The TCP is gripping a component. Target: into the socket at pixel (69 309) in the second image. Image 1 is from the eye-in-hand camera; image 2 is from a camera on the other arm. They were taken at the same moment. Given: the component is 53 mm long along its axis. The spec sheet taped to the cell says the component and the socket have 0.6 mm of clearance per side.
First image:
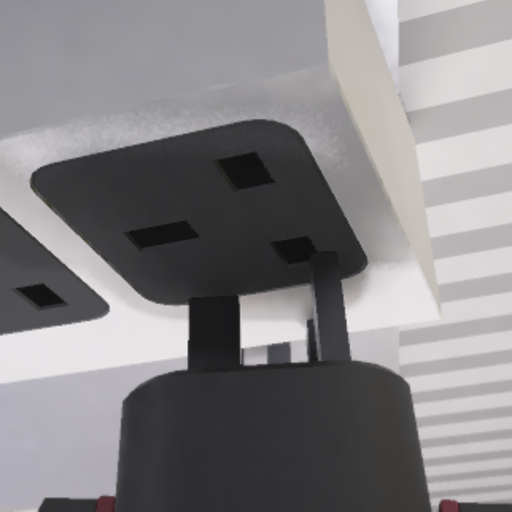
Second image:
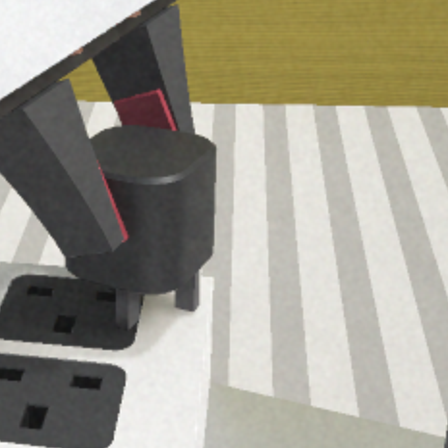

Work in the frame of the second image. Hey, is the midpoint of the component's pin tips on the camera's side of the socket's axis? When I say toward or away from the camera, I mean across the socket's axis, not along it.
Yes

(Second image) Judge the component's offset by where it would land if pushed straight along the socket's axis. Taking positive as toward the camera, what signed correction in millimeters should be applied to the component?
-3 mm

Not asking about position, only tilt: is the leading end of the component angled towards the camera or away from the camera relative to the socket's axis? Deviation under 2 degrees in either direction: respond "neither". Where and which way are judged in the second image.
Towards

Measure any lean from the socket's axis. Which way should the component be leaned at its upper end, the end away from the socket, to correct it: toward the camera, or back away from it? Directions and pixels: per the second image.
Toward the camera

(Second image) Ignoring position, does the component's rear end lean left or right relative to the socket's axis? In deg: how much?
0 degrees

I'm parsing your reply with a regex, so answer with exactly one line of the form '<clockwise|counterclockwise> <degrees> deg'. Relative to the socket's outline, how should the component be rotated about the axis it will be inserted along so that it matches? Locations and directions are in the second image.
counterclockwise 19 deg

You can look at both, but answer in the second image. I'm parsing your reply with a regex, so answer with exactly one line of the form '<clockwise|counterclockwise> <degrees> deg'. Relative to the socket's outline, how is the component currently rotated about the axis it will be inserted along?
clockwise 19 deg

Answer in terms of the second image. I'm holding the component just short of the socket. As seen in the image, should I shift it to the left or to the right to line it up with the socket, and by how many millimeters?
To the left, 21 mm

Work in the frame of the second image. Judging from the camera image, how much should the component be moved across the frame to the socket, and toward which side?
21 mm toward the left
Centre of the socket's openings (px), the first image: (210, 227)
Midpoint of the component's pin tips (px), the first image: (261, 298)
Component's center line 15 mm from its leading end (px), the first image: (266, 392)
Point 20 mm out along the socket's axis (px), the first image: (202, 368)
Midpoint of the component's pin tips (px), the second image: (139, 313)
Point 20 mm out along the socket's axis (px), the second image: (66, 253)
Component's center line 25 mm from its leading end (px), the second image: (139, 238)
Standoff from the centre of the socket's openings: 1 mm
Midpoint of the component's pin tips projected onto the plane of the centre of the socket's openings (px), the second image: (139, 315)
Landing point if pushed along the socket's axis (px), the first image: (261, 292)

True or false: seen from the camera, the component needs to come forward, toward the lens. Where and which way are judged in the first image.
True
